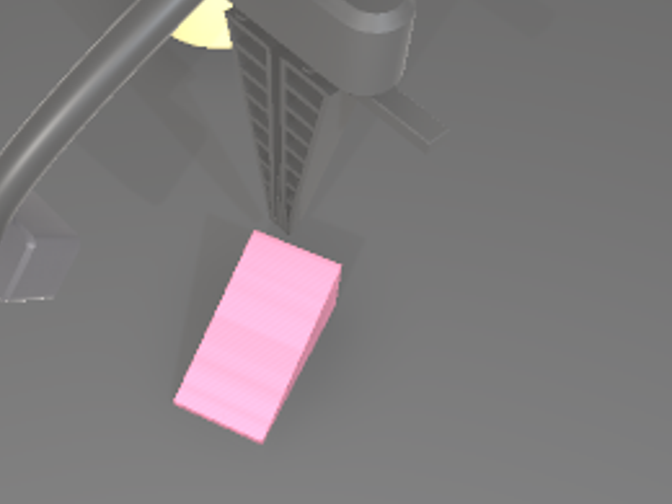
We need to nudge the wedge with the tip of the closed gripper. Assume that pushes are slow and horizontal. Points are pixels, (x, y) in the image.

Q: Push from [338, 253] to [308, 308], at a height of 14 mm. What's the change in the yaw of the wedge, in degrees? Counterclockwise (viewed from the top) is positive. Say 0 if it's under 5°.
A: -23
